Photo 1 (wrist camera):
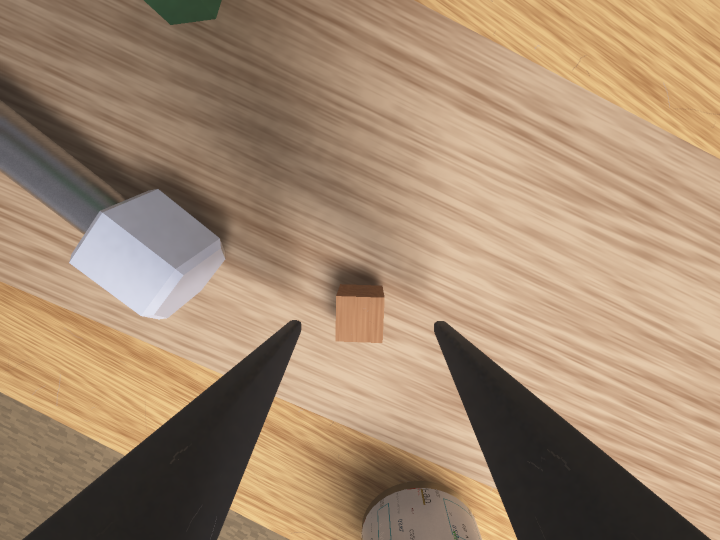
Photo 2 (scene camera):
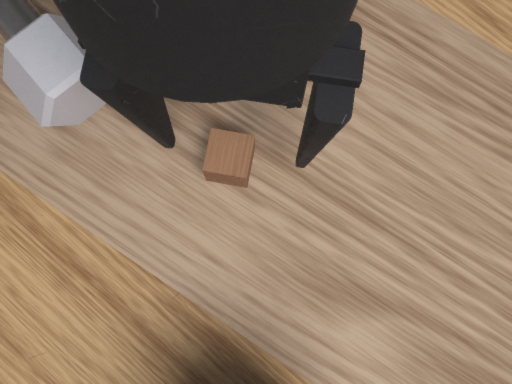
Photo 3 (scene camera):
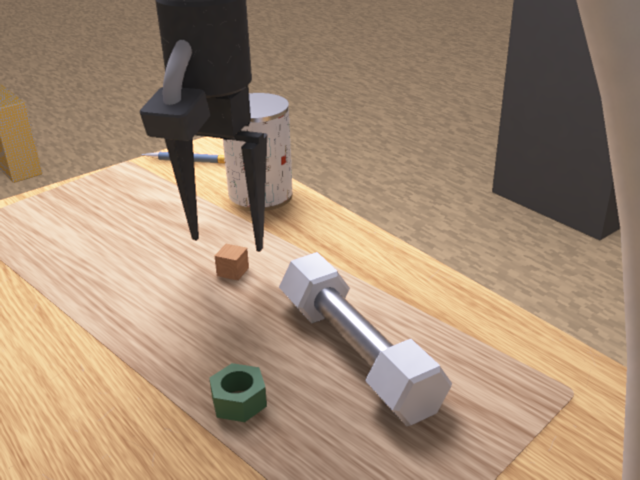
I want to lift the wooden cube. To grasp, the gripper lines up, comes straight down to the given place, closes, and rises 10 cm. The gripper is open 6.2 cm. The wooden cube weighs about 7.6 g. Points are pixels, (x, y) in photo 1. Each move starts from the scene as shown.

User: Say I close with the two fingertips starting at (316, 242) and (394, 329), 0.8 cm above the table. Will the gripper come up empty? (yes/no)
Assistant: yes

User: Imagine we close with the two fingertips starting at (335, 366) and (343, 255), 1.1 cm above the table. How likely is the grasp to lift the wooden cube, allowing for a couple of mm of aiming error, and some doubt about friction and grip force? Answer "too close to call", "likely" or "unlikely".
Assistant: likely

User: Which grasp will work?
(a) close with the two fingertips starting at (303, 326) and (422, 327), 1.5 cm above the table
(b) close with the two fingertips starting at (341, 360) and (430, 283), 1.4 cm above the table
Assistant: (a)

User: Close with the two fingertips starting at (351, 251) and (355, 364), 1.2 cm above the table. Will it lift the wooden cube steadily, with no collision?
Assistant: Yes.

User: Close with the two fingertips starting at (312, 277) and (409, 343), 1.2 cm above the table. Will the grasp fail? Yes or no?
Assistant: No

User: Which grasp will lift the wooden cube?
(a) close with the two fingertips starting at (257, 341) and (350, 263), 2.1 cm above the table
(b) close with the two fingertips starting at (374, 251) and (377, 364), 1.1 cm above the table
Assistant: (b)

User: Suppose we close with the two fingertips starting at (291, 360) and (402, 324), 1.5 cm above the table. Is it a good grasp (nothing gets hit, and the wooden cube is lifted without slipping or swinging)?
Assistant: No.

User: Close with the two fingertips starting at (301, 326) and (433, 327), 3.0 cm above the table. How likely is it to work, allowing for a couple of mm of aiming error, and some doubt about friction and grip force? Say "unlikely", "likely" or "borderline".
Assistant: unlikely

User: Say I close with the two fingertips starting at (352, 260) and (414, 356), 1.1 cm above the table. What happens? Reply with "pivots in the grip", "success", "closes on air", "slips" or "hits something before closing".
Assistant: slips
